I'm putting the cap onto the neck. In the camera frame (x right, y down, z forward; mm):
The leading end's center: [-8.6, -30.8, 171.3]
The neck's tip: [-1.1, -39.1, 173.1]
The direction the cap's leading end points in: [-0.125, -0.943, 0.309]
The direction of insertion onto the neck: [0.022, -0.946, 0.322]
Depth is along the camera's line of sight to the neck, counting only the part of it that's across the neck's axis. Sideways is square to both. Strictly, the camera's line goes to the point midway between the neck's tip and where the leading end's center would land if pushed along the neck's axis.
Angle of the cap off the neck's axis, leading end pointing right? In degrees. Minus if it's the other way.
-8
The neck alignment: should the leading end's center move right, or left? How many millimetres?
7.3 mm right
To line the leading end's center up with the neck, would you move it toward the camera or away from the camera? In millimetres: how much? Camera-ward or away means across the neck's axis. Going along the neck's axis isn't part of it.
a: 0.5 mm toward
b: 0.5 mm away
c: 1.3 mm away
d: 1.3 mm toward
d
